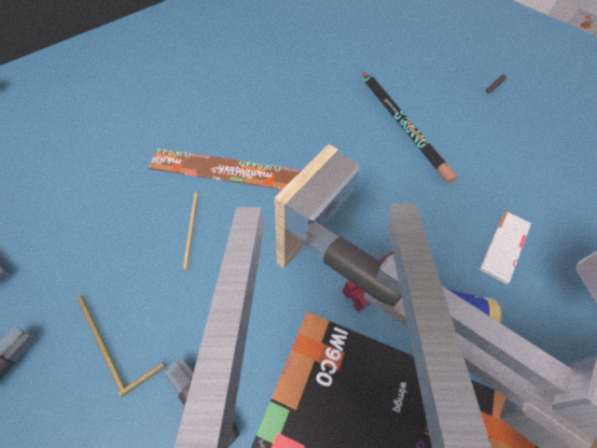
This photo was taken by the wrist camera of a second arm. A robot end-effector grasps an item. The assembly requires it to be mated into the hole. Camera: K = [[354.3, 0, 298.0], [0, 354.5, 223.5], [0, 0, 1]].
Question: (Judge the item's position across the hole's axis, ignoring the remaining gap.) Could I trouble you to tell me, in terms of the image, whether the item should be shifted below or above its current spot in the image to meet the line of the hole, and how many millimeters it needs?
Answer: Above, 16.1 mm
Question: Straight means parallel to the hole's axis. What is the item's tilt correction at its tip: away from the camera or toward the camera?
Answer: The tip needs 7° toward the camera.
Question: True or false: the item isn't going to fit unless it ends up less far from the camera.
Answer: False
